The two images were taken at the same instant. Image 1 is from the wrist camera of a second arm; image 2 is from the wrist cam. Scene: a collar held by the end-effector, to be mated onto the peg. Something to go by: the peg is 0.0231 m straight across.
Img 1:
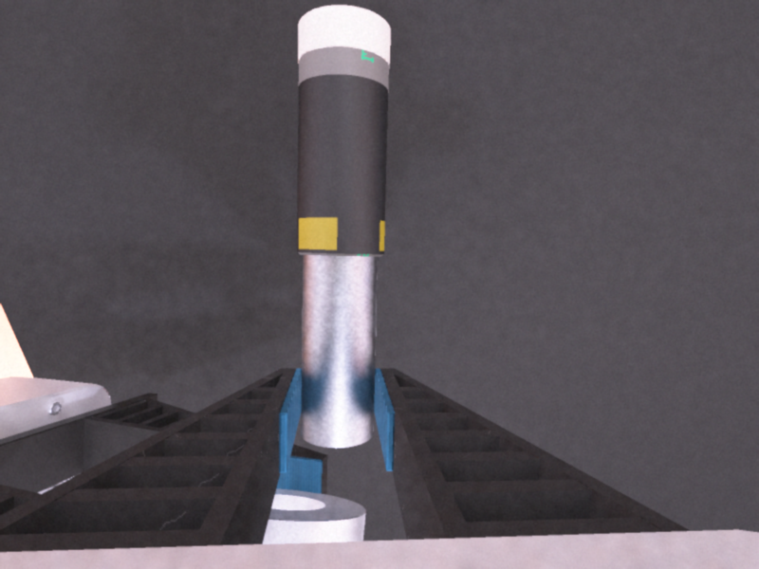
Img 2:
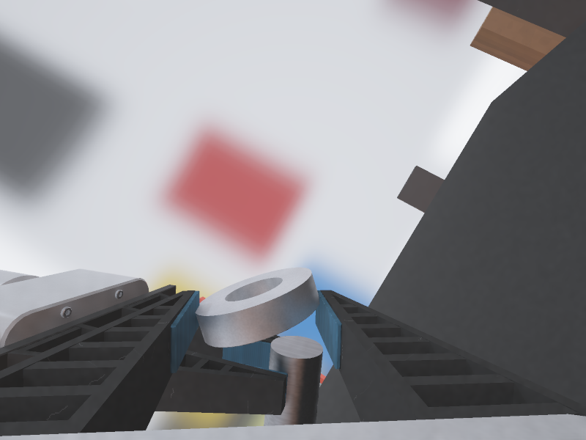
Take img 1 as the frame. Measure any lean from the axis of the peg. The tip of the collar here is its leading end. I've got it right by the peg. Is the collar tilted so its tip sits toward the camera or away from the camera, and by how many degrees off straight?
Tip away from the camera, 21°
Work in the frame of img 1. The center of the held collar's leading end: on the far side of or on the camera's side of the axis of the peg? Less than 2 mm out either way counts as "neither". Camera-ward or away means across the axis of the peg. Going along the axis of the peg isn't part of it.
Camera's side
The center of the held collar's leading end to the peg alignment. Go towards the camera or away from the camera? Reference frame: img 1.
Away
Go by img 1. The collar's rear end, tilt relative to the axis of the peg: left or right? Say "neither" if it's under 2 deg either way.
Left
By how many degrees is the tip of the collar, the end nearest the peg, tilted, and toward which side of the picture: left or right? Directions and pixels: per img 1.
7° to the right
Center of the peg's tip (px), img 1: (337, 432)
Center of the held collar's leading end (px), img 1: (284, 501)
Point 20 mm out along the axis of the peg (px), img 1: (336, 492)
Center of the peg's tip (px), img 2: (296, 346)
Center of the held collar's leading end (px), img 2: (262, 316)
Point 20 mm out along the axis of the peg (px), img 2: (301, 301)
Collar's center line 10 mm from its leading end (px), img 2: (255, 293)
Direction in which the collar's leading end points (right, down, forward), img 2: [0.29, 0.95, 0.08]
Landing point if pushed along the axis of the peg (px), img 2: (259, 355)
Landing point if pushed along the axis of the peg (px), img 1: (285, 449)
